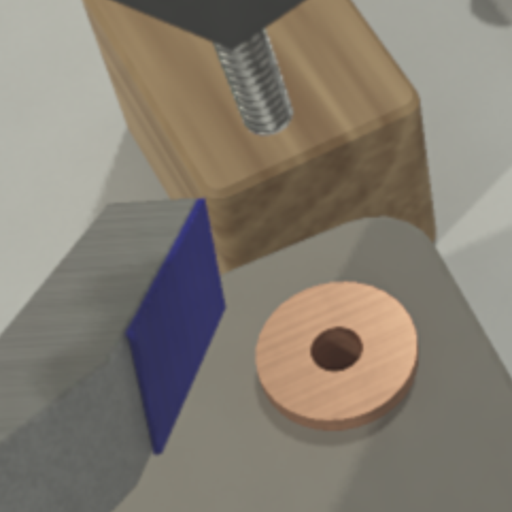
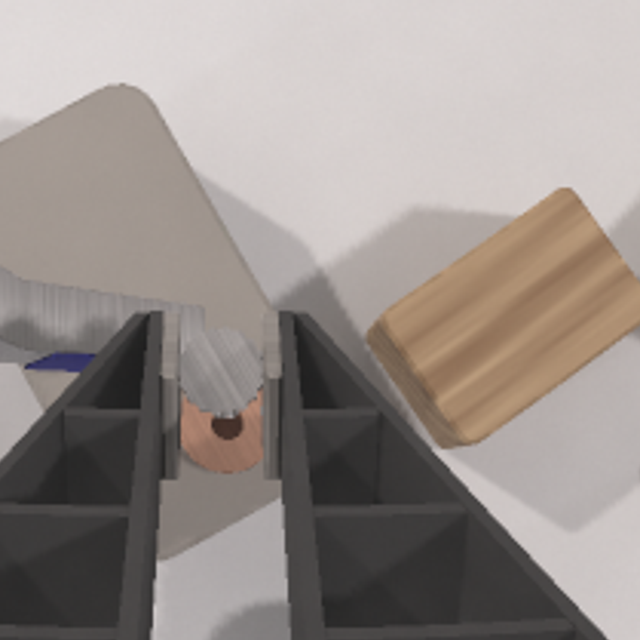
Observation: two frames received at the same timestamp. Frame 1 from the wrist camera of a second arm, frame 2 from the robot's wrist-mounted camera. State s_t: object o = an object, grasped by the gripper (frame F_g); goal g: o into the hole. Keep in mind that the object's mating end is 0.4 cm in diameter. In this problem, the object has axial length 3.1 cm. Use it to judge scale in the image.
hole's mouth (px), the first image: x=336, y=349
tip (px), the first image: x=268, y=116
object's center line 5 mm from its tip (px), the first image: x=253, y=76
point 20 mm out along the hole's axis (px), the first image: x=308, y=229
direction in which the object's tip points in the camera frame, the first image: [0.01, 0.55, 0.84]
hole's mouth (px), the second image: x=227, y=423
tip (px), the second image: x=227, y=404
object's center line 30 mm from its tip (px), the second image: x=221, y=371
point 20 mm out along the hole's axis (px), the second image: x=228, y=417
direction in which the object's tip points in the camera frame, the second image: [0.02, 0.40, 0.91]
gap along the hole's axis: 0.036 m
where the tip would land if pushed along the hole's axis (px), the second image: x=226, y=417
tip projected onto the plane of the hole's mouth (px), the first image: x=326, y=350
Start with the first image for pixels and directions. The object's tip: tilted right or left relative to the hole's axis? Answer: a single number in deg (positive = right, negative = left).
4
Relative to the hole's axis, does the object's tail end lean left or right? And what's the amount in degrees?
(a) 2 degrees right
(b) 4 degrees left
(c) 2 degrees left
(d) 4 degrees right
b
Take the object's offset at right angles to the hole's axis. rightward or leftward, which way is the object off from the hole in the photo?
leftward
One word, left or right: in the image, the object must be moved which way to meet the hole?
right
